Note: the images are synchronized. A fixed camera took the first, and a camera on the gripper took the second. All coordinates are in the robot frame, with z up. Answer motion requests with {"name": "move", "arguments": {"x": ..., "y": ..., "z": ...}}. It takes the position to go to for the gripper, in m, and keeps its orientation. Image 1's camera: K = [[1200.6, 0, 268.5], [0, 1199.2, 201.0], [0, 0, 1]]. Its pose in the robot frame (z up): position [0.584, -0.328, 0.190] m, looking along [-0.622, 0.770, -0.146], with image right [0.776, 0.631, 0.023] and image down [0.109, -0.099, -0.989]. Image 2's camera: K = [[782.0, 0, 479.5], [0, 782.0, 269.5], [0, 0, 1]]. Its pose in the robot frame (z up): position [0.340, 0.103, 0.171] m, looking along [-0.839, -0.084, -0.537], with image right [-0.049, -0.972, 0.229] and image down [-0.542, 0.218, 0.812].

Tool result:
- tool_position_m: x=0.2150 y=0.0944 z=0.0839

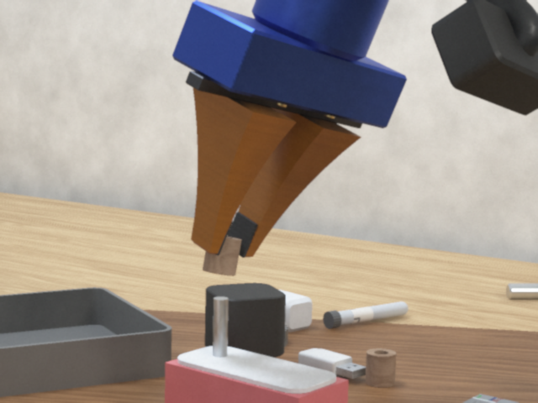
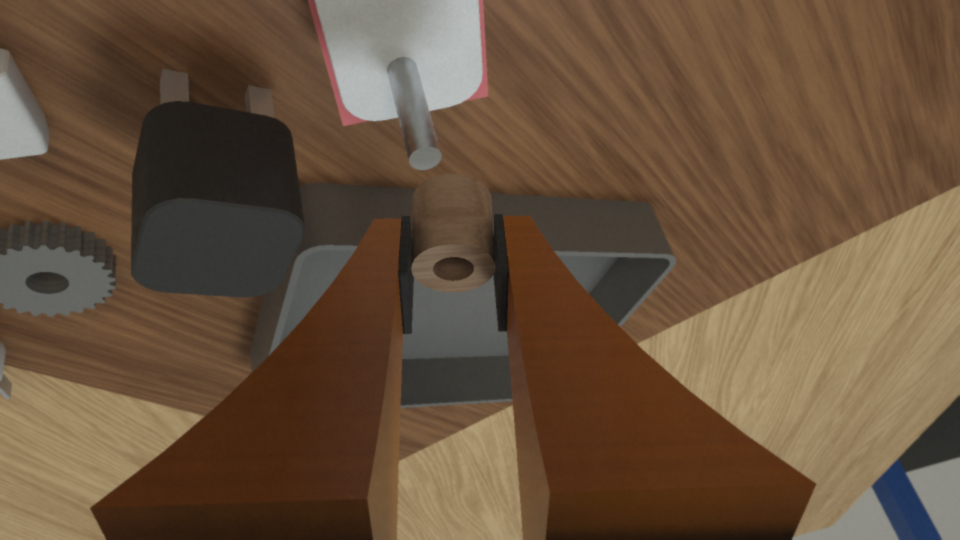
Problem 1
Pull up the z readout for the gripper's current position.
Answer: 0.0839 m
